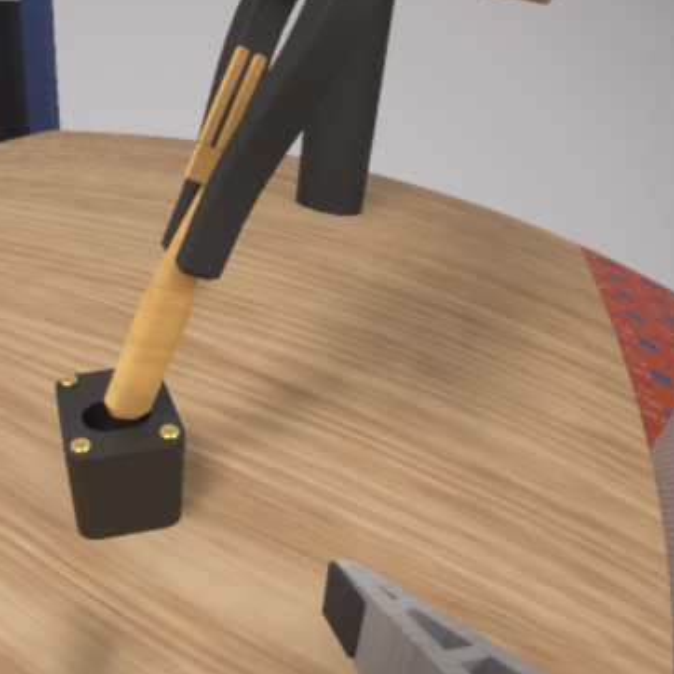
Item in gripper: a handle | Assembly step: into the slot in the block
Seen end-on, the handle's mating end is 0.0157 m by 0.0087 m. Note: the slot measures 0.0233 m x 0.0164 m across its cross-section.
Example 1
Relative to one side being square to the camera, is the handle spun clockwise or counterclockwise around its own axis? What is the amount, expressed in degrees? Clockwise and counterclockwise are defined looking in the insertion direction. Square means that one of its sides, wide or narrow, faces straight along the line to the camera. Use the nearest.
29° counterclockwise
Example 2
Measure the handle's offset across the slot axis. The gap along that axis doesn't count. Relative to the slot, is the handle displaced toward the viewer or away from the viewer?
Toward the viewer
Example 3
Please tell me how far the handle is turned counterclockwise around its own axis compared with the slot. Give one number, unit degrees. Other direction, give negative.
7
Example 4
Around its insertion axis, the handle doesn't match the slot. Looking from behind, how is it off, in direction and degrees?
Counter-clockwise by 7°
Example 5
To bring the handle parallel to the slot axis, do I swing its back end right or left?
left
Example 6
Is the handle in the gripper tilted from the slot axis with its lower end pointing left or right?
left
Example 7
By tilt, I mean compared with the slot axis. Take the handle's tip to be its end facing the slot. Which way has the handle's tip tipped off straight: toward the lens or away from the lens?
Toward the lens, by 4°.
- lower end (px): [123, 413]
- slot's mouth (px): [116, 414]
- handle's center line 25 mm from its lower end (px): [149, 348]
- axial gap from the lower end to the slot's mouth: 0.0026 m
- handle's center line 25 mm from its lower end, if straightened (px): [120, 347]
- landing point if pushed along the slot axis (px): [124, 419]
